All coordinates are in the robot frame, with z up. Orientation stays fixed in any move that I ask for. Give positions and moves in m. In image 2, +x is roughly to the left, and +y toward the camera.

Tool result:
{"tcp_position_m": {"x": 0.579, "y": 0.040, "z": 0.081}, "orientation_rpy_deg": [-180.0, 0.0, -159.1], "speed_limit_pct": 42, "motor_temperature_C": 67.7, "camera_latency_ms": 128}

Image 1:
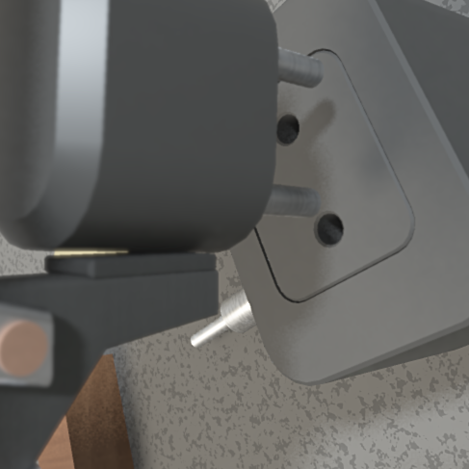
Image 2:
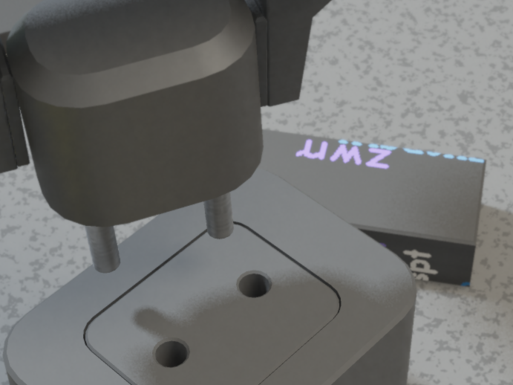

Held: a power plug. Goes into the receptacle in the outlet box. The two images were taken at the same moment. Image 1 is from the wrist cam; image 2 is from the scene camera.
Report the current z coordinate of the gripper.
0.081
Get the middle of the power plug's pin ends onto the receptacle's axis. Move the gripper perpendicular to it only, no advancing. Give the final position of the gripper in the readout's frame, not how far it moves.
{"x": 0.571, "y": 0.046, "z": 0.081}
